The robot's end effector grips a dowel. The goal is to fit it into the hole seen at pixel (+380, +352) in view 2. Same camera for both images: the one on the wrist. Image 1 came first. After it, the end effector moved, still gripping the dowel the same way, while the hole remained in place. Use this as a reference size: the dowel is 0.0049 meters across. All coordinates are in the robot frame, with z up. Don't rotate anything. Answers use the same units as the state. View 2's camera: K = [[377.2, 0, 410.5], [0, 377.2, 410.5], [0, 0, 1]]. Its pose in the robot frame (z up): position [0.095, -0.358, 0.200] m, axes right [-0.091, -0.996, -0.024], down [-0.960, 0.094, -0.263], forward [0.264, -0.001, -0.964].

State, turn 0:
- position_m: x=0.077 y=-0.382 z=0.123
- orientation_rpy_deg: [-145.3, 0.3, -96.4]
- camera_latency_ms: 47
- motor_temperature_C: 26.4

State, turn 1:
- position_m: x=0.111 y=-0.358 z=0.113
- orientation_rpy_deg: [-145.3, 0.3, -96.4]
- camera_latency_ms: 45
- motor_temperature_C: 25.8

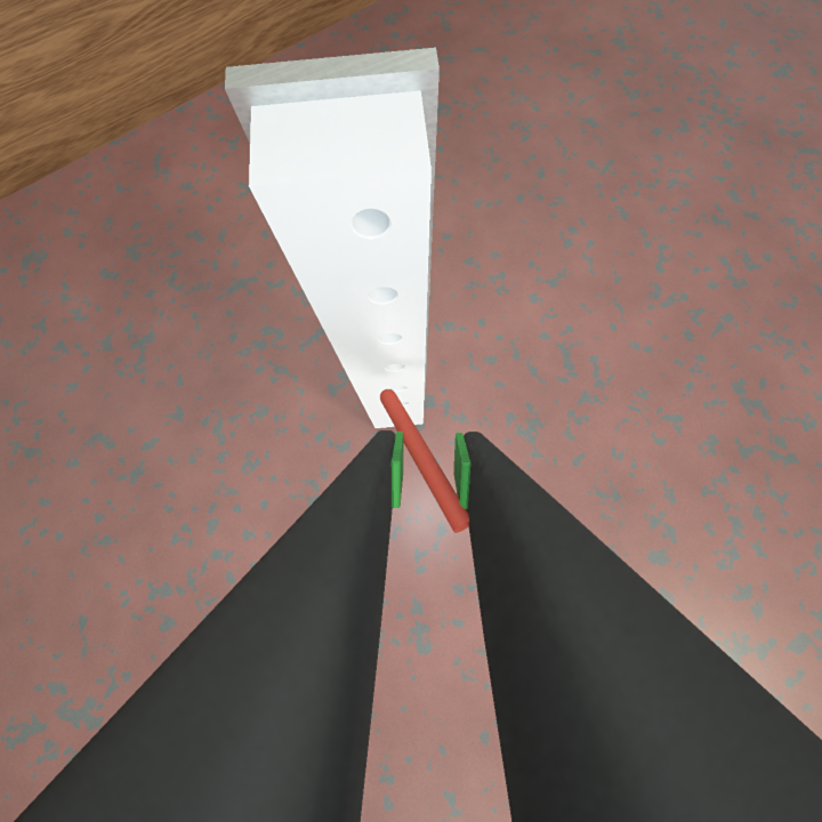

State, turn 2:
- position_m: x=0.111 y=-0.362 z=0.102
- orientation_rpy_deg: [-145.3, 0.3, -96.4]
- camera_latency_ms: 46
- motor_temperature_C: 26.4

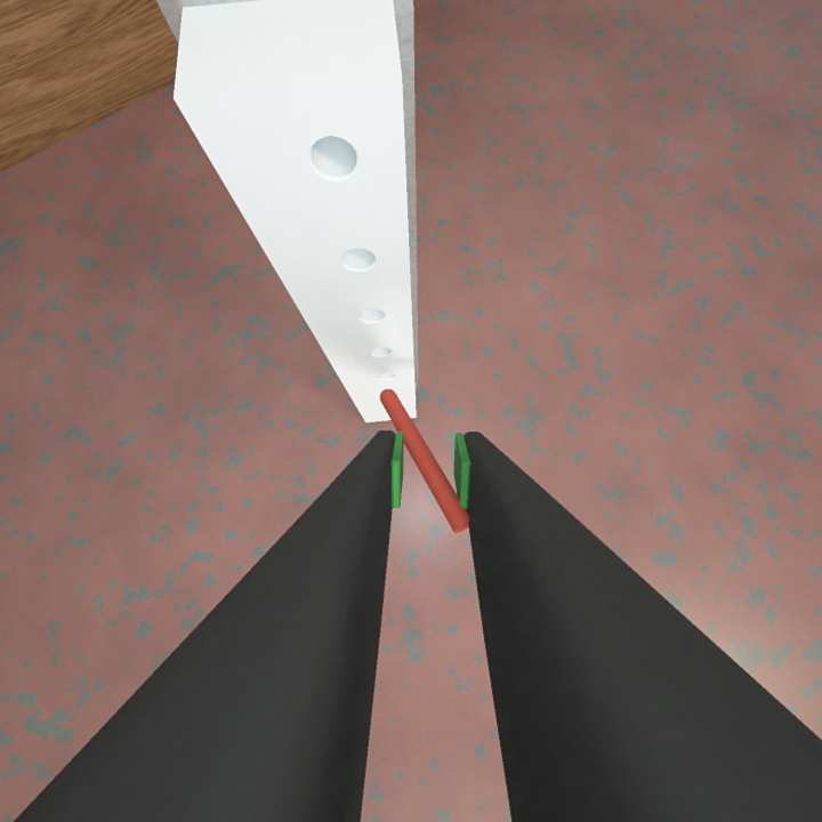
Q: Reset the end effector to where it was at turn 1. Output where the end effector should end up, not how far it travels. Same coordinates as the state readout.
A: x=0.111 y=-0.358 z=0.113
